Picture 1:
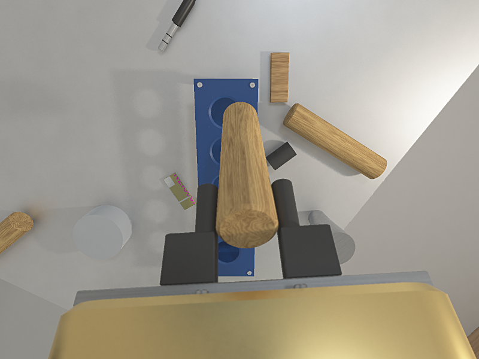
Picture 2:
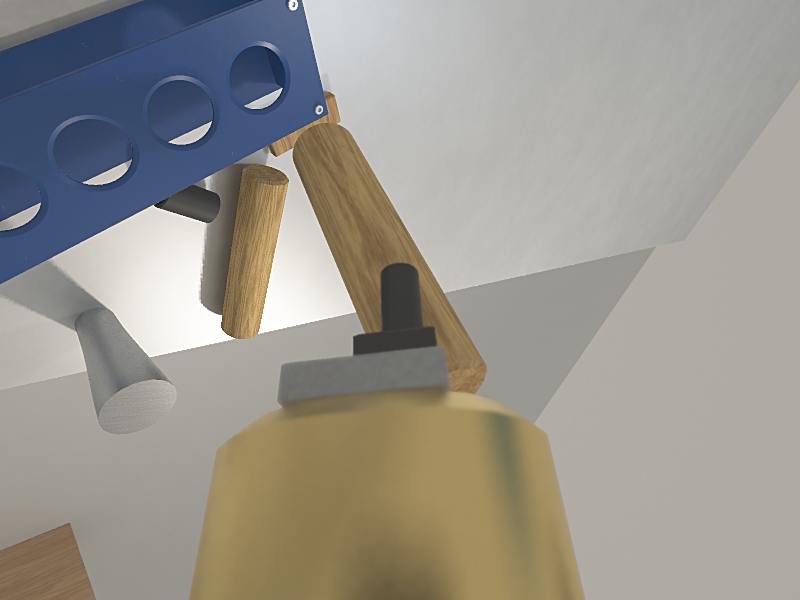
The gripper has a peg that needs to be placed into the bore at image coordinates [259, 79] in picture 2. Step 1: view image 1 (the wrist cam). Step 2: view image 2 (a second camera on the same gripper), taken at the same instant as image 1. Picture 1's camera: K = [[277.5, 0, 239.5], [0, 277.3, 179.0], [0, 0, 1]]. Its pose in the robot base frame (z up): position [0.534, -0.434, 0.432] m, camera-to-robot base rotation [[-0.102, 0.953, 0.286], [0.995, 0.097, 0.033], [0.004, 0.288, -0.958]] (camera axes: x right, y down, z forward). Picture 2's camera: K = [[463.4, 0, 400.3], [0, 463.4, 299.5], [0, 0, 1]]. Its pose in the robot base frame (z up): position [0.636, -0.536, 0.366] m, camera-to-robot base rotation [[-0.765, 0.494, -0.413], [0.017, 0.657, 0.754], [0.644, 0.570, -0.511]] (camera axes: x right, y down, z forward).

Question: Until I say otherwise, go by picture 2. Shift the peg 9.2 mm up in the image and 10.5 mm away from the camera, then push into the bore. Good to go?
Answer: Not yet. That move goes the wrong way. Tilt the peg's rear end 16° up in the image and 10° away from the camera, pivoting on its leading end. Move the peg 9.2 mm up in the image and 10.5 mm towards the camera. Then push it straight in.
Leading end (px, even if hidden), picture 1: (240, 117)
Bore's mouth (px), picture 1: (225, 112)
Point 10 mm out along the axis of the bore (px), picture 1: (224, 113)
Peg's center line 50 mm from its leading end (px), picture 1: (242, 149)
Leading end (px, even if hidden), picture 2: (323, 150)
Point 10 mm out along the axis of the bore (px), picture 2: (270, 87)
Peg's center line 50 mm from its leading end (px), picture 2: (361, 227)
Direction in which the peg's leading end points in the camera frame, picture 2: [-0.37, -0.73, 0.57]
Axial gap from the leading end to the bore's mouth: 47.8 mm
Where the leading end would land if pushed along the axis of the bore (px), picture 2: (267, 109)
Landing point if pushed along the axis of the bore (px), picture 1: (240, 114)
